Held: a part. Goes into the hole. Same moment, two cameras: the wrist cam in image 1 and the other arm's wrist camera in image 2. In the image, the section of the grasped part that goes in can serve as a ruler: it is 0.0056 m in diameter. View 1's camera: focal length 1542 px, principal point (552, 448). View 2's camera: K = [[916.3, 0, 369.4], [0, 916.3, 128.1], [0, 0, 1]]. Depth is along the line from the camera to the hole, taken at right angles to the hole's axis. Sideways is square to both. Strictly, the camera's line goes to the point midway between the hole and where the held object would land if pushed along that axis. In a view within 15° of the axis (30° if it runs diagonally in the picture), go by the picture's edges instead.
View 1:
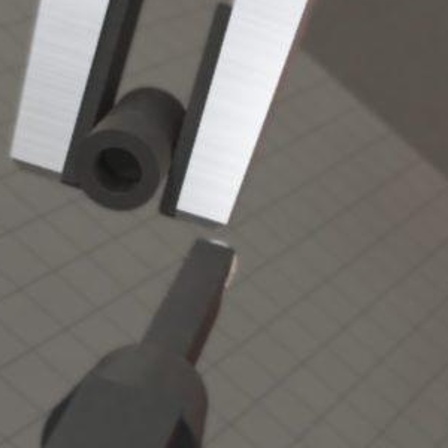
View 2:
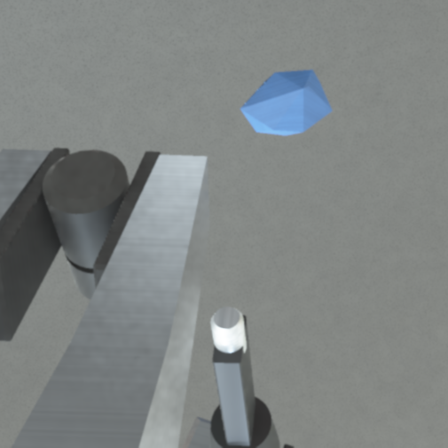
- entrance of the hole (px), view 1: (116, 170)
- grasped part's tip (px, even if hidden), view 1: (216, 258)
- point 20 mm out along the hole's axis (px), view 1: (79, 219)
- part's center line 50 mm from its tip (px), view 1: (129, 435)
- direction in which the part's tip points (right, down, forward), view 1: [-0.02, -0.46, 0.89]
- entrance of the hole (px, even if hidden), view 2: (111, 271)
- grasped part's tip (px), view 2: (226, 317)
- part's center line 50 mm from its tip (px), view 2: (243, 440)
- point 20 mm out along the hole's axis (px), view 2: (130, 335)
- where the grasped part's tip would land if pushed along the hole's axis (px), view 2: (219, 267)
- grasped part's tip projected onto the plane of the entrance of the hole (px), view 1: (235, 218)
